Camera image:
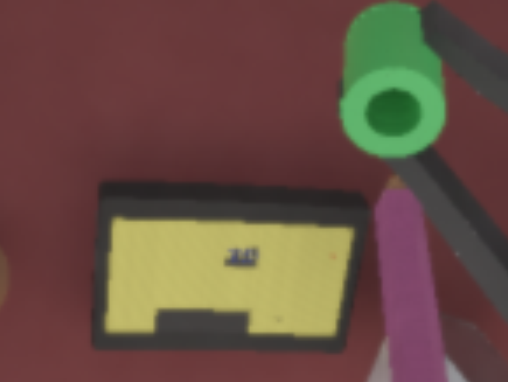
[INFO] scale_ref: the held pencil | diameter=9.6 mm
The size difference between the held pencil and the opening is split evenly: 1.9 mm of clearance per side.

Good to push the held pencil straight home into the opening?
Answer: No. Swing the held pencil's rear end 2.6 degrees left and 2.2 degrees to the far side, pivoting on its leading end. Then guide it straight in.
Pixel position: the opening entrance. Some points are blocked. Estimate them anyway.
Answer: (393, 113)
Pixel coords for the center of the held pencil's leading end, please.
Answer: (394, 174)
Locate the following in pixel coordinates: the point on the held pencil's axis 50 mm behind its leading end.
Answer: (409, 303)
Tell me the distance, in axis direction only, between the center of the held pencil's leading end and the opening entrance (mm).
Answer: 29 mm
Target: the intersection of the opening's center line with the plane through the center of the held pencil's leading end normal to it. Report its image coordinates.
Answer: (395, 174)
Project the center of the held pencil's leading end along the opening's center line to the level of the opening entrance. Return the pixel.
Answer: (392, 113)
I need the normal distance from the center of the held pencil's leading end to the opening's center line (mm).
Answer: 0 mm
